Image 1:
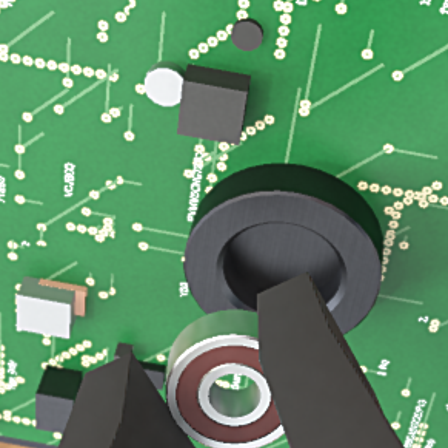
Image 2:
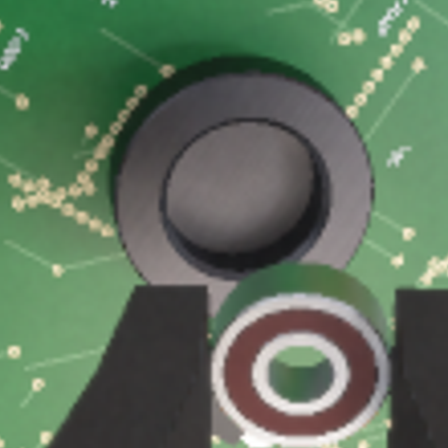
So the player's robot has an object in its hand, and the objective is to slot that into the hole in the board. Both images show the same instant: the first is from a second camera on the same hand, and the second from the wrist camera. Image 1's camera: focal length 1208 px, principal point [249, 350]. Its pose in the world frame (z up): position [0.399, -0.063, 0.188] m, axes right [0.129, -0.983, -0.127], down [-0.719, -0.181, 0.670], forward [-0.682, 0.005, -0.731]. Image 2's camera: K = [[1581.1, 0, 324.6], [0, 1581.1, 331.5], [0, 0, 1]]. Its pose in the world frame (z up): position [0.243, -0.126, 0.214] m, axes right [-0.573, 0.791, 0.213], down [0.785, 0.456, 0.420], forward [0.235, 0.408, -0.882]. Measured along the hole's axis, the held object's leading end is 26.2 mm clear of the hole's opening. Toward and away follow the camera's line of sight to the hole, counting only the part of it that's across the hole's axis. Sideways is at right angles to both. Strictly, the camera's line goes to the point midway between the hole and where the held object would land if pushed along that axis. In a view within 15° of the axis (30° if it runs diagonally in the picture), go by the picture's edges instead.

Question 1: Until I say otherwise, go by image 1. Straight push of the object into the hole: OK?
Not yet. Swing the object's back end 6° left and 12° farther from the camera, pivoting on its leading end. Shift the object 4.2 mm right and 3.9 mm farther from the camera. Then slide it straight in.
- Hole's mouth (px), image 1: [281, 275]
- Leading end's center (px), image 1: [234, 368]
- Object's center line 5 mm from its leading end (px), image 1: [234, 388]
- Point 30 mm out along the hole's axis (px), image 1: [257, 413]
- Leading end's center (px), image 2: [301, 339]
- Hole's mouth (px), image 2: [246, 201]
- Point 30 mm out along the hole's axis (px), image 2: [297, 305]
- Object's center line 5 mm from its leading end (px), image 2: [300, 365]
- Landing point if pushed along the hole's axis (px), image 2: [256, 245]
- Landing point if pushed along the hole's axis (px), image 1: [258, 250]
